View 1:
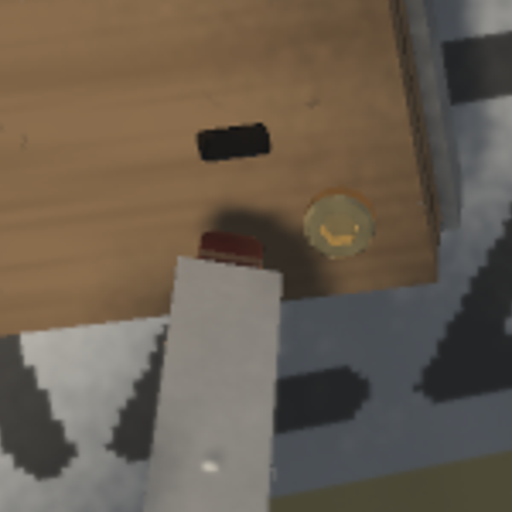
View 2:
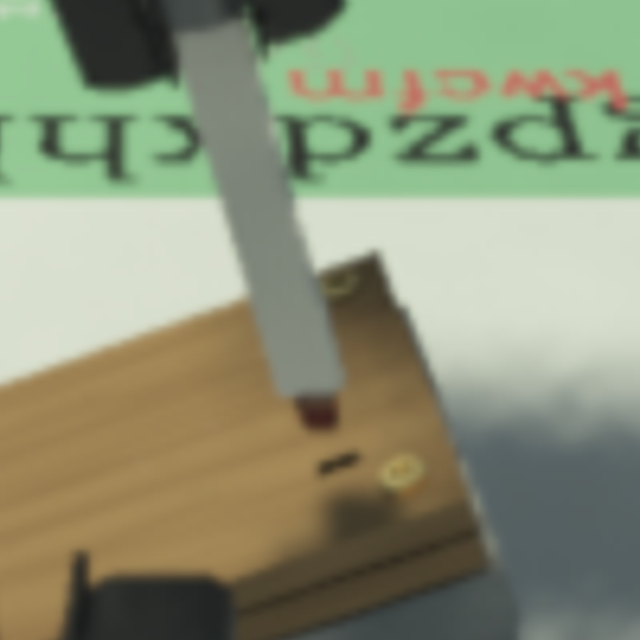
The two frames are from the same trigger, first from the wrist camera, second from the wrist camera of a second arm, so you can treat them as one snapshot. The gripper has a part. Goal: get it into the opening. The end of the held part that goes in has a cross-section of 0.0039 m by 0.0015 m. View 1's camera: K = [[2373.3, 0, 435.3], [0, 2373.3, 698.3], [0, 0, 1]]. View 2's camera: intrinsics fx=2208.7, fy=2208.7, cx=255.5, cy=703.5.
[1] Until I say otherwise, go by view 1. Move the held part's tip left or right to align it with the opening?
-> Left

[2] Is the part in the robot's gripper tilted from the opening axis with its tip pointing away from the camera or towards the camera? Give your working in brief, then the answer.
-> If it were straight, the part would be seen about 30° from end-on
It's seen about 27° from end-on
Its rear end leans 30 - 27 = 3° towards the camera, so its tip points away from the camera
So: Away

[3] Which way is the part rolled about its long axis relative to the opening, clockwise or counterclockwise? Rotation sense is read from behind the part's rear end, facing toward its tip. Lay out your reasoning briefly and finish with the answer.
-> Across its tip, its midline runs from (210, 236) to (253, 243)
Matched to the opening, that would run from (210, 243) to (253, 237)
So it's rolled about 20° clockwise
So: Clockwise

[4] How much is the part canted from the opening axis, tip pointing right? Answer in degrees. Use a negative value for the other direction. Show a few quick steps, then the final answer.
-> Tip at (231, 240)
20 mm back along its center line: (215, 409)
If it were straight, that would be at (197, 418)
The difference has a component of 15.8 px right
At about 18.25 px/mm, that's 15.8 / 18.25 = 0.9 mm
Its rear end leans asin(0.9 / 20) = 3° that way, so its tip points left
So: -3
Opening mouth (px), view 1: (233, 142)
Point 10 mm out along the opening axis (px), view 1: (217, 219)
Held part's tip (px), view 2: (323, 428)
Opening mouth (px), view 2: (338, 463)
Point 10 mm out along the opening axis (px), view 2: (310, 387)
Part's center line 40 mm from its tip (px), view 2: (217, 61)
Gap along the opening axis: 7.1 mm
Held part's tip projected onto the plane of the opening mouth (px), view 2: (342, 481)
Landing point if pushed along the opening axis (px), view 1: (242, 186)

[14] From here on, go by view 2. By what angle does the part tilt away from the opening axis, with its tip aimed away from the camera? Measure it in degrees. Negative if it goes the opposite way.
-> -1
